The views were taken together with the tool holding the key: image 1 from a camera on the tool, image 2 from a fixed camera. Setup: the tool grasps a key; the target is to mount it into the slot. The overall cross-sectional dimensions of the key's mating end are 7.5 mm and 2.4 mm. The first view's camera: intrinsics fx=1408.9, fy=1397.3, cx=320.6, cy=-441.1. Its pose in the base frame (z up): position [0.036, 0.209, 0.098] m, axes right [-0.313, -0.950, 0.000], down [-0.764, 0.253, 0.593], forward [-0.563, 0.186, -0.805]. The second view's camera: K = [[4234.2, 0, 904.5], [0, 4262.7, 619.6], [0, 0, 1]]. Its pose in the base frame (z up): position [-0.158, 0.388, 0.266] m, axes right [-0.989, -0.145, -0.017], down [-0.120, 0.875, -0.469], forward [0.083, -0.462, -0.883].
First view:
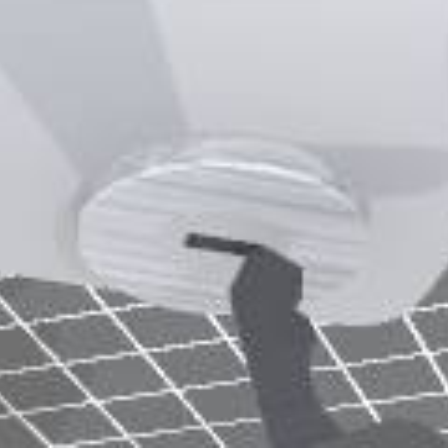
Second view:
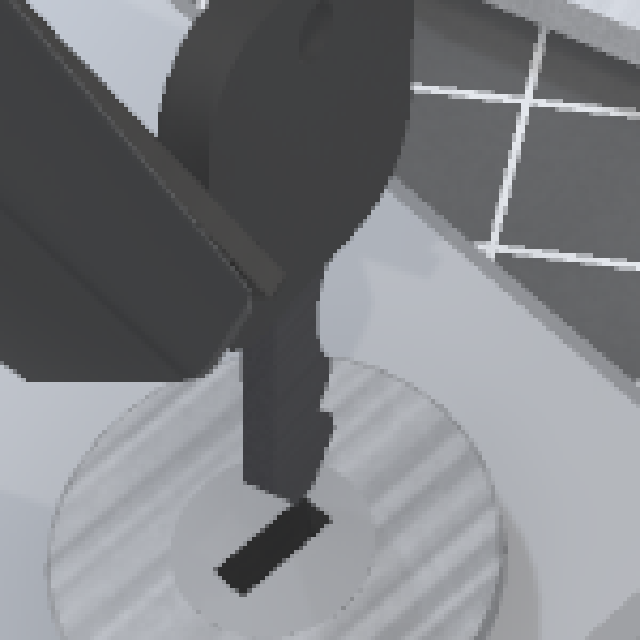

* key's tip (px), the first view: (257, 257)
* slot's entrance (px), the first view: (223, 245)
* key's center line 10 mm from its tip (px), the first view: (286, 356)
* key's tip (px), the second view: (289, 487)
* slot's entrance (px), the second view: (273, 545)
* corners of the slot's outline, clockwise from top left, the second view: (213, 571), (303, 494), (332, 520), (242, 598)
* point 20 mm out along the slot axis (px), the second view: (224, 386)
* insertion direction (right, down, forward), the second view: [0.02, 0.47, 0.88]
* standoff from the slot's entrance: 2 mm
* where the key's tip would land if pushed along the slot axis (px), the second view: (292, 499)
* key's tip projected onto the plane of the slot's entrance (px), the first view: (258, 242)
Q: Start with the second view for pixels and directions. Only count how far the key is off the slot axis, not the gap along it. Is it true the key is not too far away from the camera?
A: No
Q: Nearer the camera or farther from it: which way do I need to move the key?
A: Nearer the camera.
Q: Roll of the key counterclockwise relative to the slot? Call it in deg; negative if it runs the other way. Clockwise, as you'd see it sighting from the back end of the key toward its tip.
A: 19
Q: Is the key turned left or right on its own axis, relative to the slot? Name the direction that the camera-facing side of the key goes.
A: right
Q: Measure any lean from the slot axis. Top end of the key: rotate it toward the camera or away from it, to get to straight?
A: Toward
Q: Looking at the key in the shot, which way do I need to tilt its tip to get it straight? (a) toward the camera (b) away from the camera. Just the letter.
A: b
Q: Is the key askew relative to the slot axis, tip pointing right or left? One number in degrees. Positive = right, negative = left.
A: -12
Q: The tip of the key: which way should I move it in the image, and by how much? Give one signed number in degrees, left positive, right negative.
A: -12°
